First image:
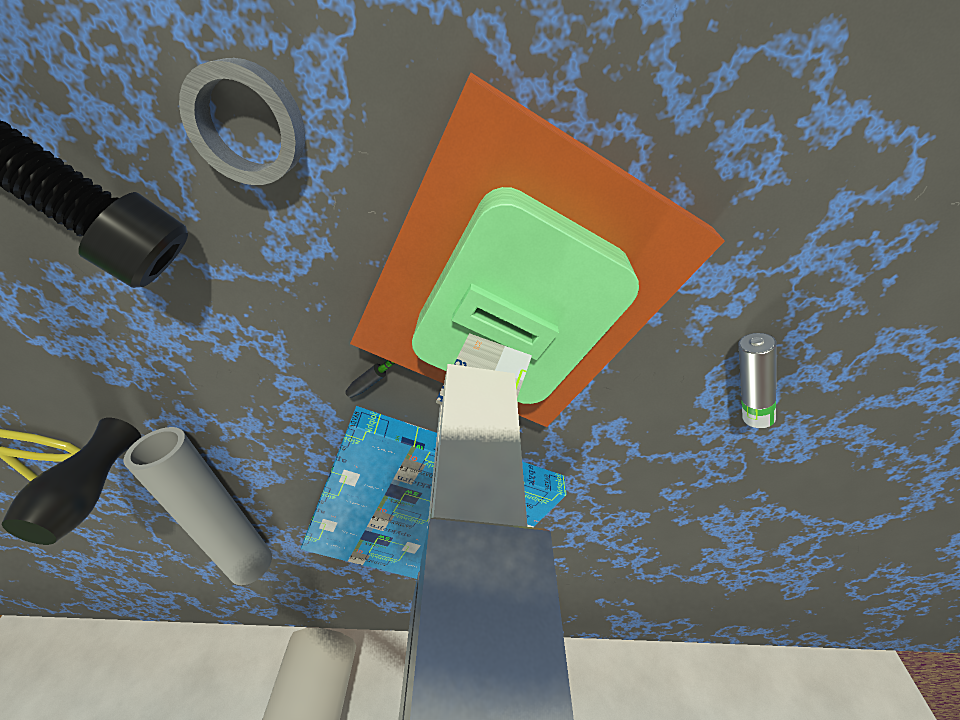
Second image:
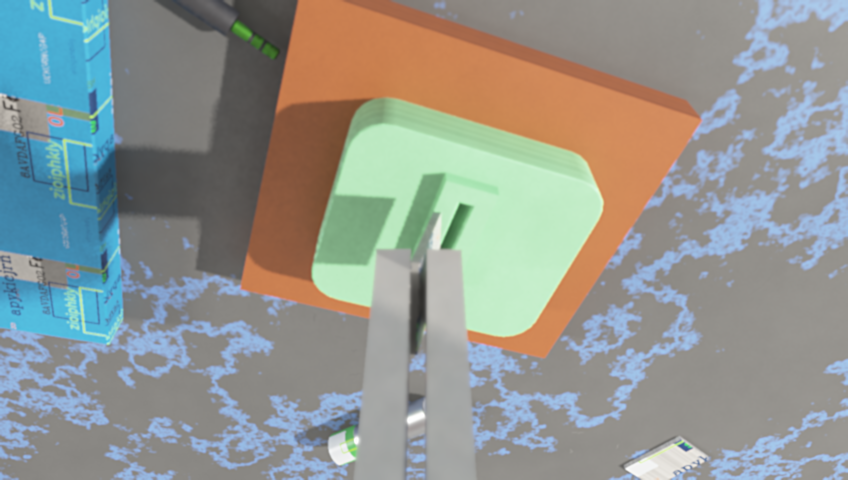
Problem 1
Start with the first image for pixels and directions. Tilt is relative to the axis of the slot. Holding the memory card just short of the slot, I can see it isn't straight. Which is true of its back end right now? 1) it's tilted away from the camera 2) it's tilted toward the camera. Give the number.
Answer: 1
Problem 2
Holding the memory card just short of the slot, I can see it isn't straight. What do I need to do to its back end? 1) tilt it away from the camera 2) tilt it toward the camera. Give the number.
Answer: 2
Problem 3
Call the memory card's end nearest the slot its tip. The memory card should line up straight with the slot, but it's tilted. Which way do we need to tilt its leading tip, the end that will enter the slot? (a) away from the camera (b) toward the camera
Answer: a
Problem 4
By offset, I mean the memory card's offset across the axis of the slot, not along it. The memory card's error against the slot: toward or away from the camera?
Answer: Away
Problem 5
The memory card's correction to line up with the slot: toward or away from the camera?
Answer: Toward
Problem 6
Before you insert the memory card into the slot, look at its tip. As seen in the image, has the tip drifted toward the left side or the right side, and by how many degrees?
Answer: The right side, 16 degrees
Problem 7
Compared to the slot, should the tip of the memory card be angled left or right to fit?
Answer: Left.
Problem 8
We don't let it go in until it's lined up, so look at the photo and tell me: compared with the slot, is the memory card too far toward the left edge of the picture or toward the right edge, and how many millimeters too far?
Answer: Toward the left edge, 1.9 mm
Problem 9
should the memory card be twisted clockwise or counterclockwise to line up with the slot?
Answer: clockwise
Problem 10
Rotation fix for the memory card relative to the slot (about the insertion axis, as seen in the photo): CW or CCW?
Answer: CW
